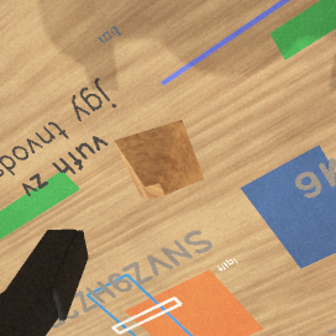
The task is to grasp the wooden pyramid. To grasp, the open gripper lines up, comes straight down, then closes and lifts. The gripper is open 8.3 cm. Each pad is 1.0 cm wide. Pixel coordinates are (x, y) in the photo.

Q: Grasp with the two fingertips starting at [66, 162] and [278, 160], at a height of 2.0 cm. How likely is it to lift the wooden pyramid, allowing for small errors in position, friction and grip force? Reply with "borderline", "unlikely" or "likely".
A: unlikely
